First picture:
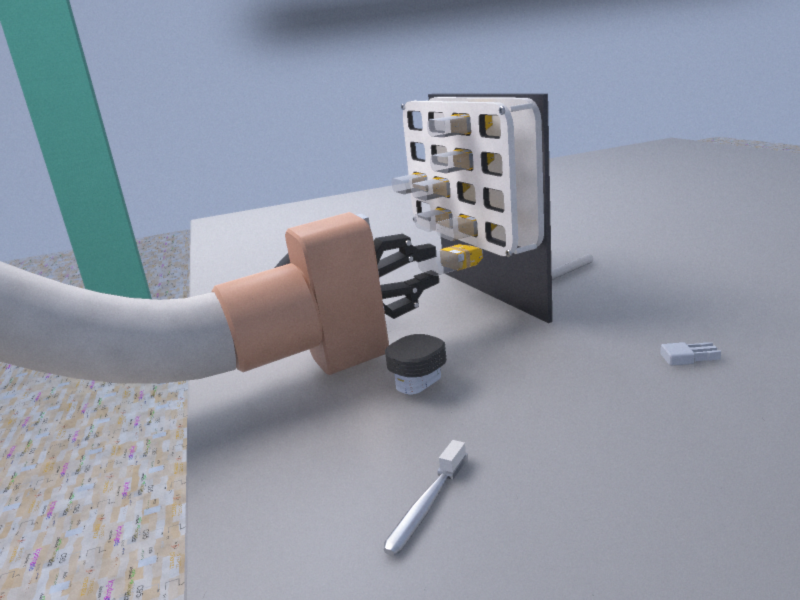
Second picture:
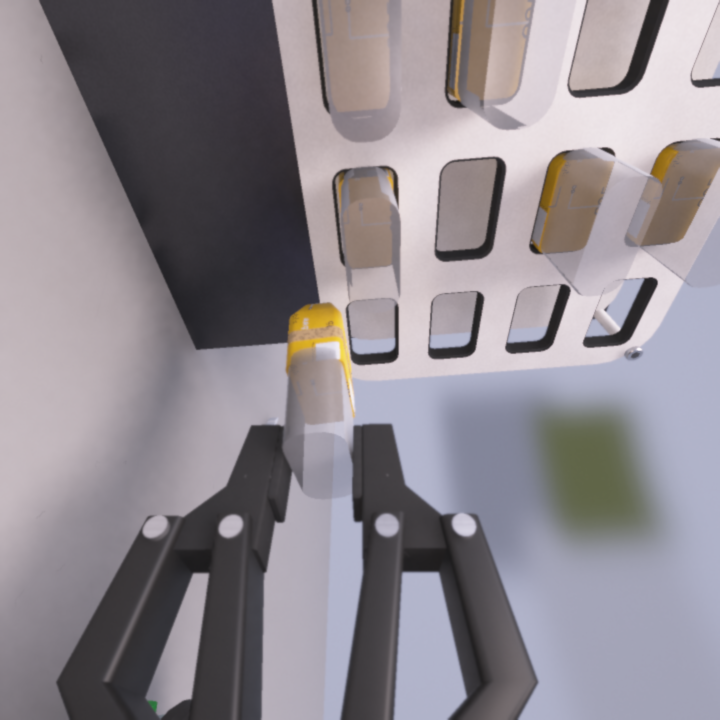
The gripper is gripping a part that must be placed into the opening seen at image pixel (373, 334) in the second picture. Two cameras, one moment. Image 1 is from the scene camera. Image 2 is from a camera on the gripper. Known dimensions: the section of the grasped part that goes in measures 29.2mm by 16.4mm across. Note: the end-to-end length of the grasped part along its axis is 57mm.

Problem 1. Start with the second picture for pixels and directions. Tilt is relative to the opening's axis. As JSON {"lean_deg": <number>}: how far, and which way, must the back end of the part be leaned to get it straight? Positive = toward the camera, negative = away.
{"lean_deg": 5}
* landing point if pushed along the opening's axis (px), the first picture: [486, 249]
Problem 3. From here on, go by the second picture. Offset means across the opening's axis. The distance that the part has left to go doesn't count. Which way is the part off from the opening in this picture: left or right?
left
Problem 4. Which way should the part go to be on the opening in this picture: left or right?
right
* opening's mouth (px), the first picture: [495, 234]
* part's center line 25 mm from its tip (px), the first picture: [455, 258]
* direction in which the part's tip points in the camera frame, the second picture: [-0.07, -0.72, 0.69]
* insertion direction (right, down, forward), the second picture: [-0.04, -0.66, 0.75]
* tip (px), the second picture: [322, 323]
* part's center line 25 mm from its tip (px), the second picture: [322, 376]
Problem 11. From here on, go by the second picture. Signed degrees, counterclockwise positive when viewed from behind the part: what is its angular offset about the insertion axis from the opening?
+3
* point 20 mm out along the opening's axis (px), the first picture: [477, 238]
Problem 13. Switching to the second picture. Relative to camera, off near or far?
Near
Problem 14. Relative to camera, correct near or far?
Far
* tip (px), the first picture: [476, 252]
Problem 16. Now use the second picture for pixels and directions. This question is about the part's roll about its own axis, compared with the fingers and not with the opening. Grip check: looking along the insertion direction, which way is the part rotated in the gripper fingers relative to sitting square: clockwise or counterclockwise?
Counterclockwise
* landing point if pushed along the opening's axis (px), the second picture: [323, 305]
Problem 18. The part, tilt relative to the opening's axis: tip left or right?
left
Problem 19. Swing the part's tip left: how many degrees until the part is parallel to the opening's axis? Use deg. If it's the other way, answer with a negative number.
-2
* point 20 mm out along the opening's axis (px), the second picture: [377, 367]
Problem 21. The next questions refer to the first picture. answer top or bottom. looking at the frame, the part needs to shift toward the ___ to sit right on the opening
top
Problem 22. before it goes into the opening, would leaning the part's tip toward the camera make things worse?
no
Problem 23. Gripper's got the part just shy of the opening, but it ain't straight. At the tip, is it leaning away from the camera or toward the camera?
Away
